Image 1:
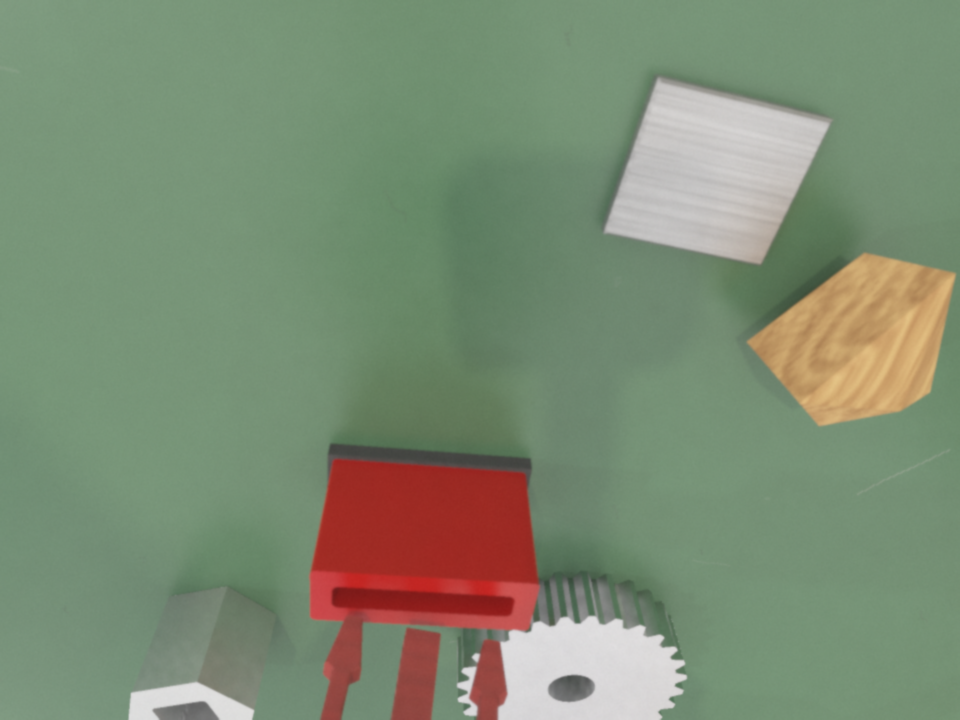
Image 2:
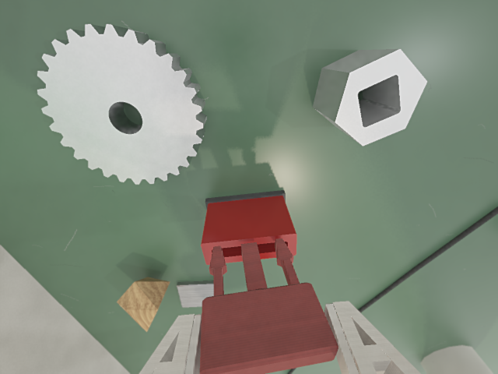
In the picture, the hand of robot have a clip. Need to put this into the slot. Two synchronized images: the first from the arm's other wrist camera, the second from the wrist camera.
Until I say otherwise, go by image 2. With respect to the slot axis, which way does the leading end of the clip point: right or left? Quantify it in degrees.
Left, 5°

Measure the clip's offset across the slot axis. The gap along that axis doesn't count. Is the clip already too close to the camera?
Yes

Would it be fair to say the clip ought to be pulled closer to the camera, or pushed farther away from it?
pushed

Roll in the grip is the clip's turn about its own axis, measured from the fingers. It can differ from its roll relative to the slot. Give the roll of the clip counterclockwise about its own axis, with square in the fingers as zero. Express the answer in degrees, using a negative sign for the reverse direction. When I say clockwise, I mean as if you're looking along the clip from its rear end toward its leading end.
-4

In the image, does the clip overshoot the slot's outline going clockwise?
Yes.

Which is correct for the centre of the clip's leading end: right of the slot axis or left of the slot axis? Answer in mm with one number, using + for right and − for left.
-0.5
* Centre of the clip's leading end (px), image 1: (422, 635)
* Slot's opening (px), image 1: (423, 602)
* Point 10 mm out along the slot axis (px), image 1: (421, 650)
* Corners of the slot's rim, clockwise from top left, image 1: (331, 586), (516, 596), (511, 617), (331, 607)
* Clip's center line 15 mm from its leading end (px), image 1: (411, 713)
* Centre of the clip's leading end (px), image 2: (248, 246)
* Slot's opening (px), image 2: (250, 249)
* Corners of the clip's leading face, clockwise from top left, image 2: (213, 246), (282, 238), (282, 245), (214, 254)
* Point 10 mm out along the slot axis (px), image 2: (251, 269)
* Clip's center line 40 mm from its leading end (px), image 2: (271, 361)
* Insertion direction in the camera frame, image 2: [-0.06, -0.52, 0.85]
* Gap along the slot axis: 3.1 mm
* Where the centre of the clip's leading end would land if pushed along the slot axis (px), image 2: (248, 240)
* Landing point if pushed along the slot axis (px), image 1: (422, 621)

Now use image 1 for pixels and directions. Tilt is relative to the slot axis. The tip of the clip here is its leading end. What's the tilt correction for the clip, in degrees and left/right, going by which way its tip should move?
5° left

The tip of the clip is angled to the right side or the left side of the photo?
It is angled to the right side.
